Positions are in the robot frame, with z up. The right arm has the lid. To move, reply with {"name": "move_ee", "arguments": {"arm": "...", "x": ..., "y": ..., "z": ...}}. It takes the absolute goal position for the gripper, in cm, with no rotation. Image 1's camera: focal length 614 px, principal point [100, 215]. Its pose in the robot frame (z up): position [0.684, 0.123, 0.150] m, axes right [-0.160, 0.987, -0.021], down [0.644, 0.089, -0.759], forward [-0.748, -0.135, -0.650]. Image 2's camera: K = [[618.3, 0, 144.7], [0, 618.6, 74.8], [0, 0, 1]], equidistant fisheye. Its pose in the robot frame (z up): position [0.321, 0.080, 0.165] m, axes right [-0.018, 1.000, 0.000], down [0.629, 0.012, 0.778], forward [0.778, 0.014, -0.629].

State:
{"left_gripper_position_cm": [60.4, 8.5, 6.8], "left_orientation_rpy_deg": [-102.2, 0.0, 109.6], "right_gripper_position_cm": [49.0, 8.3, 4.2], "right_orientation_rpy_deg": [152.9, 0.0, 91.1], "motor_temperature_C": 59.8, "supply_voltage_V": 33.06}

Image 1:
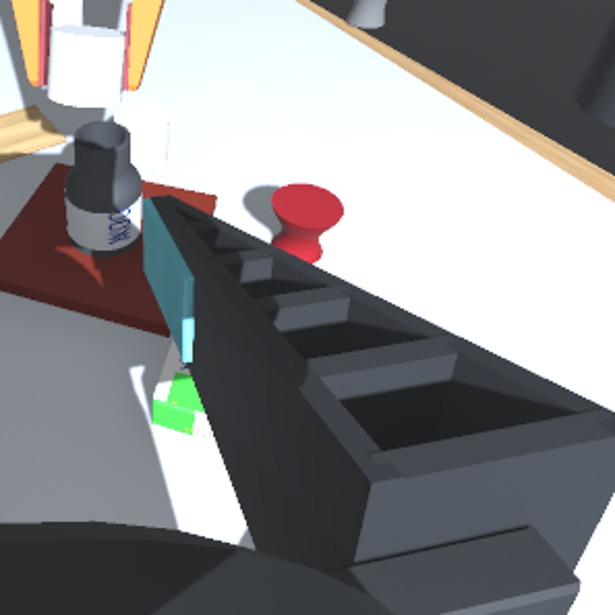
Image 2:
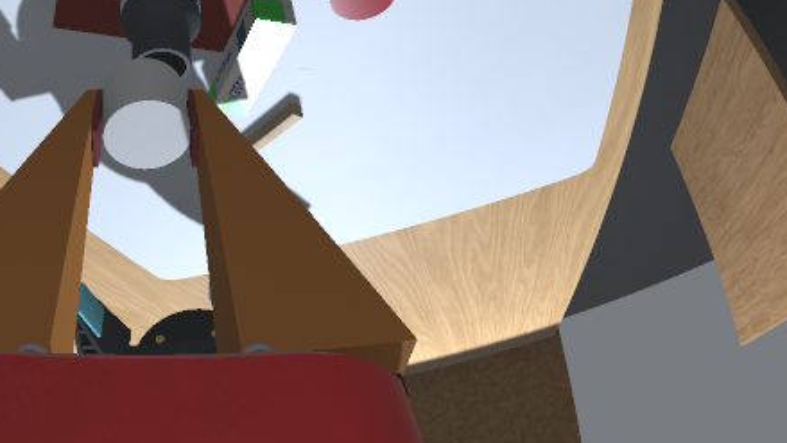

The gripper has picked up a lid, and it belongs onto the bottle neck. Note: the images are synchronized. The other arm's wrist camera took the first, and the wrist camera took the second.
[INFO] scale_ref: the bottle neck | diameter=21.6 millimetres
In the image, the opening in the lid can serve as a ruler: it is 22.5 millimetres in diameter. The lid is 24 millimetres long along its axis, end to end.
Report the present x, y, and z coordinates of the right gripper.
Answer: [49.0, 8.3, 4.2]
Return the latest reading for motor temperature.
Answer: 59.8 C
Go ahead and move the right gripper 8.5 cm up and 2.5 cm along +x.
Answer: {"name": "move_ee", "arguments": {"arm": "right", "x": 51.5, "y": 8.3, "z": 12.7}}
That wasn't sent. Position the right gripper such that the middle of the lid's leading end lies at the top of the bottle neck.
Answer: {"name": "move_ee", "arguments": {"arm": "right", "x": 49.3, "y": 9.0, "z": 2.9}}
